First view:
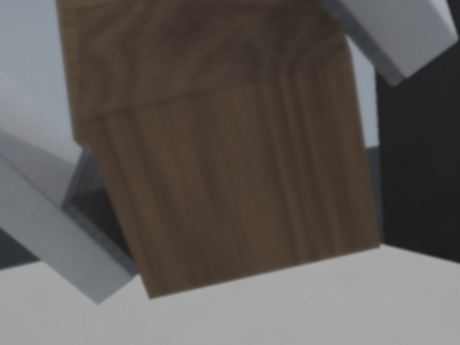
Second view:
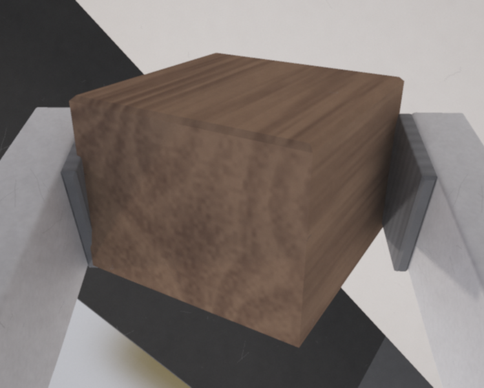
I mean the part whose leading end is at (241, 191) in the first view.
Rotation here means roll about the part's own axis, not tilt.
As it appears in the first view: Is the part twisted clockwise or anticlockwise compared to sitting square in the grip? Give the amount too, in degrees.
Clockwise, 30°
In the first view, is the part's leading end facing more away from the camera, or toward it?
Toward
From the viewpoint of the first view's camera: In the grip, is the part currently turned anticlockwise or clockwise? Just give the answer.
Clockwise
